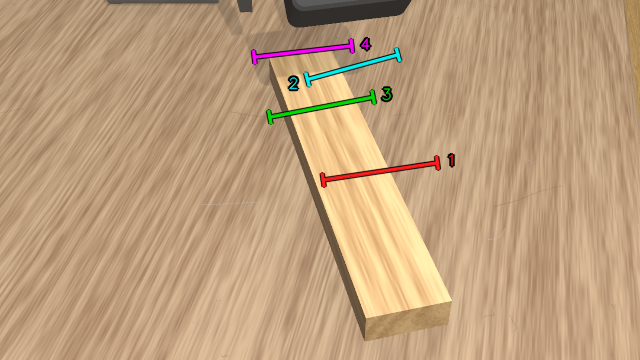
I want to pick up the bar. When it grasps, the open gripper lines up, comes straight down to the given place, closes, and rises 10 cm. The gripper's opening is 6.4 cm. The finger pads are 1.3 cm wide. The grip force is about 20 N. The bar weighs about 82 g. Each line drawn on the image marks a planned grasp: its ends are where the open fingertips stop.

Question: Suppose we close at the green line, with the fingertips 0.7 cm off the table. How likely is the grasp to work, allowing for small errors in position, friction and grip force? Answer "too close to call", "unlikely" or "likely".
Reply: likely

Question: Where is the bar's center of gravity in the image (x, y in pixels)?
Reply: [344, 169]
